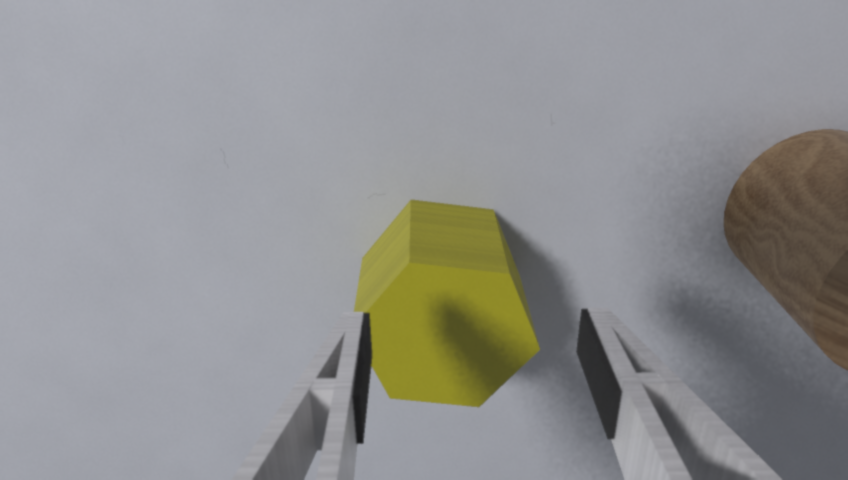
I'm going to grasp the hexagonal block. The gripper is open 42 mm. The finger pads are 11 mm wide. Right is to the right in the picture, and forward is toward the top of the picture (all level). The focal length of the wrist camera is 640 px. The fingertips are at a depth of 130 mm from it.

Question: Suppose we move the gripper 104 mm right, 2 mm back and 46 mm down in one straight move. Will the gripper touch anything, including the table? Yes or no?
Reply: Yes

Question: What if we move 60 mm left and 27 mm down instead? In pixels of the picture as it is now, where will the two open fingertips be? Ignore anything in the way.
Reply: [128, 268] and [303, 265]

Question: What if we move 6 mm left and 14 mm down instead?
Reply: [350, 296] and [539, 293]

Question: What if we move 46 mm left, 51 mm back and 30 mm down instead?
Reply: [220, 418] and [370, 416]

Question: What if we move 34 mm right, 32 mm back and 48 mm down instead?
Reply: [501, 328] and [645, 325]

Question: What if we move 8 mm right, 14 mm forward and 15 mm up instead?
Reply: [409, 321] and [654, 316]

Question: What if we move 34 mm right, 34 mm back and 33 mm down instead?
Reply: [506, 366] and [660, 363]

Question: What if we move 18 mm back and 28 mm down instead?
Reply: [381, 327] and [545, 324]

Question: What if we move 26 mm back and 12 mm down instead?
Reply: [378, 395] and [555, 392]
